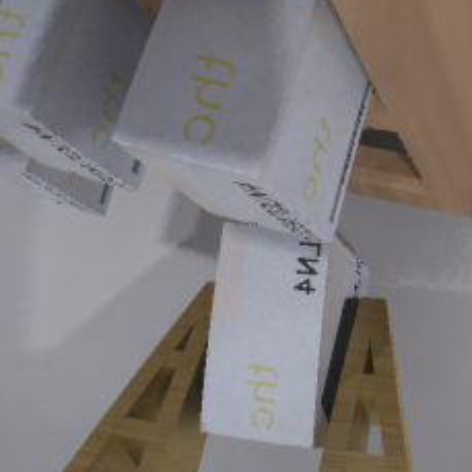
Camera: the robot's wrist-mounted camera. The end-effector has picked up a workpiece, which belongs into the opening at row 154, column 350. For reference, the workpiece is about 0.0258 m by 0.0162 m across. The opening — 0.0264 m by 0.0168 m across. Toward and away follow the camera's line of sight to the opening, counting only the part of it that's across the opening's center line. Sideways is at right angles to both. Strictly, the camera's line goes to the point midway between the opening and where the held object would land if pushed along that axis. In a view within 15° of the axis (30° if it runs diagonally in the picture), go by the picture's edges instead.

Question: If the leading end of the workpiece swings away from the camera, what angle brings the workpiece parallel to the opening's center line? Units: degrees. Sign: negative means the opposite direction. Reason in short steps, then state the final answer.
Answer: If it were straight, the workpiece would be seen about 82° from end-on
It's seen about 78° from end-on
Its back end leans 82 - 78 = 4° closer to the camera, so its leading end points farther from the camera
Answer: -4
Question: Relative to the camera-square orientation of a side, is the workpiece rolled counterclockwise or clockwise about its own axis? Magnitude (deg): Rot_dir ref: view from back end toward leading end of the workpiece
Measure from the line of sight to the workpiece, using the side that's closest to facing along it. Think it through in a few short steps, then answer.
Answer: Across its leading end, its midline runs from [253, 243] to [351, 251]
Square to the camera, that would run from [250, 239] to [353, 255]
So it's rolled about 18° counterclockwise
Answer: Counterclockwise, 18°
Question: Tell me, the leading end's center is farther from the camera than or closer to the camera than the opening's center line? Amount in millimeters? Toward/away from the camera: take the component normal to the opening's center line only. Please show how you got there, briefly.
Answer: Leading end at [301, 247], opening at [350, 154]
Gap along the axis ≈ 14.2 mm
Pushed straight in, it lands at [324, 162]
Its miss has a component of 14.7 px farther from the camera
Scale that way ≈ 1.6 px/mm
Offset = 14.7 / 1.6 = 9.2 mm
Answer: Farther, 9.2 mm
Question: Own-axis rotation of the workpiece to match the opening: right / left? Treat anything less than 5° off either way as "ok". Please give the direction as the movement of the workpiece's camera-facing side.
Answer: ok
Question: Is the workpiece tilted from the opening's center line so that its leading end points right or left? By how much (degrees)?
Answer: Left, 8°
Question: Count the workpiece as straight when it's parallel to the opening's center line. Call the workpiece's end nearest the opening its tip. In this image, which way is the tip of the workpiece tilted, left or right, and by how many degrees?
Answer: Left, 8 degrees
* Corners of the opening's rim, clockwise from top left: [272, 111], [387, 134], [419, 190], [322, 170]
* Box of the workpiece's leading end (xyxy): [224, 220, 369, 269]
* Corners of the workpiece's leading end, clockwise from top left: [224, 220], [331, 230], [369, 269], [277, 261]
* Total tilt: 8°
